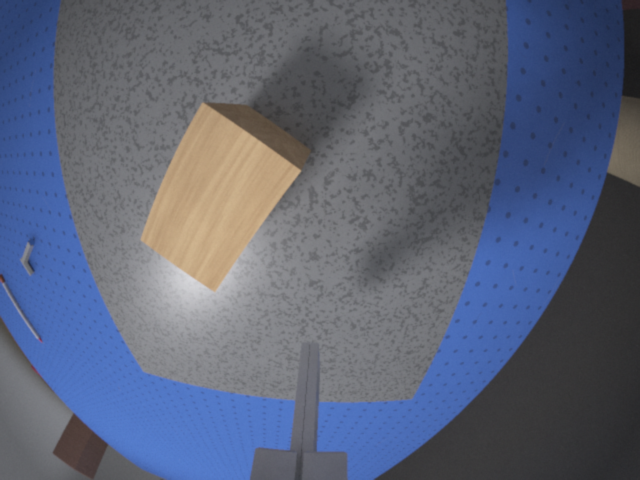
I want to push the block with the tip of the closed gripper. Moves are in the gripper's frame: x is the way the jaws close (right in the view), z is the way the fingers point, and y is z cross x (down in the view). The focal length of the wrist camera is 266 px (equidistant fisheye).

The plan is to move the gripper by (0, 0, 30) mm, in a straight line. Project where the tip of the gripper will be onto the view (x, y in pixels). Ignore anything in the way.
(314, 314)

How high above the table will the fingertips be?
9 mm

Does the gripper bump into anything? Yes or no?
No
